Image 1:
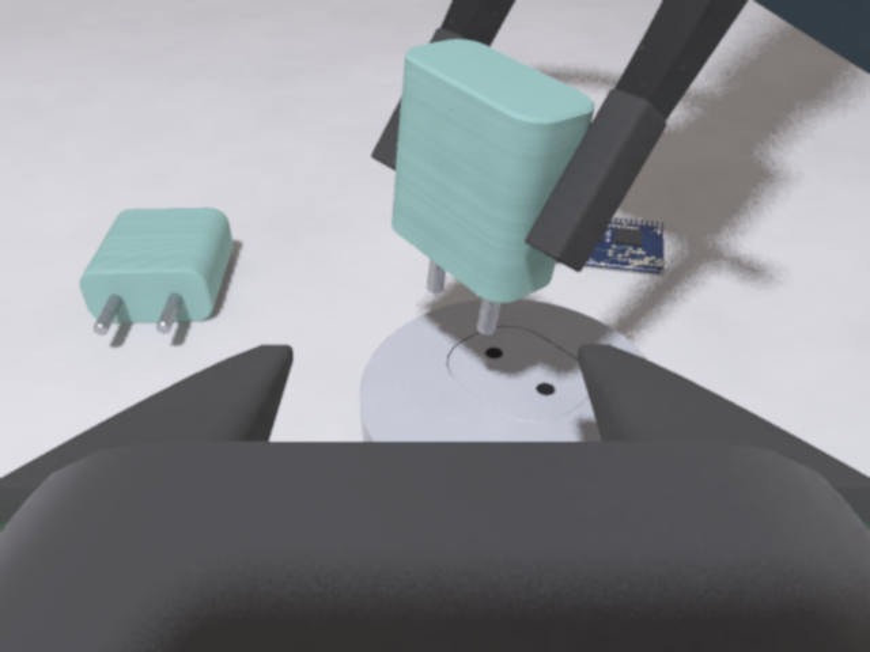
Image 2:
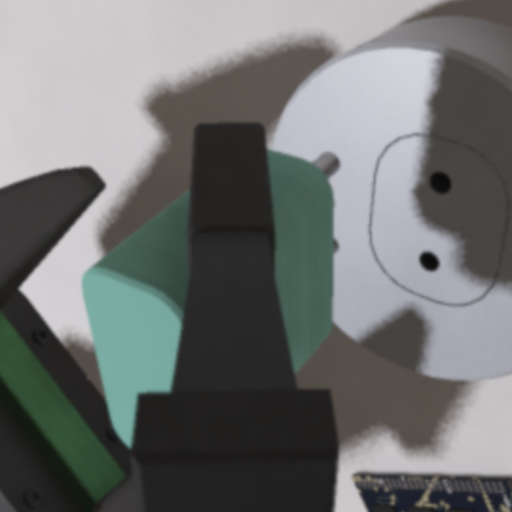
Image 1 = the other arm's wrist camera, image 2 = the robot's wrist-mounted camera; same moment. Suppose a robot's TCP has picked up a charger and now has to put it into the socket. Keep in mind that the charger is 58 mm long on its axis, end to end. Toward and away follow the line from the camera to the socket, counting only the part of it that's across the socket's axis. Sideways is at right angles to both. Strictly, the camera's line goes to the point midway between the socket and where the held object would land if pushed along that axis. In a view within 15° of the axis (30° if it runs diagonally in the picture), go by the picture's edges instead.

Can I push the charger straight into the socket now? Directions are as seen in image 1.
No. Swing the charger's tail end 6° to the left, pivoting on its tip. Shift the charger 15.8 mm to the right and 2.6 mm further from the camera. Then slide it straight in.
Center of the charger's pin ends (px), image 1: (459, 309)
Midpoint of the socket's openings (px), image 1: (519, 370)
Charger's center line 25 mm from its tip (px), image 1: (473, 221)
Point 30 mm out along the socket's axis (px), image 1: (527, 275)
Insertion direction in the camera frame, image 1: [0.00, 0.78, 0.62]
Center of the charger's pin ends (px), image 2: (331, 203)
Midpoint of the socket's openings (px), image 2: (434, 223)
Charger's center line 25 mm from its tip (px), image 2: (262, 270)
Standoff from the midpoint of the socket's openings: 20.7 mm
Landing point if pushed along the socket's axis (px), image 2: (384, 165)
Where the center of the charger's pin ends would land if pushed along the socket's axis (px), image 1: (458, 373)
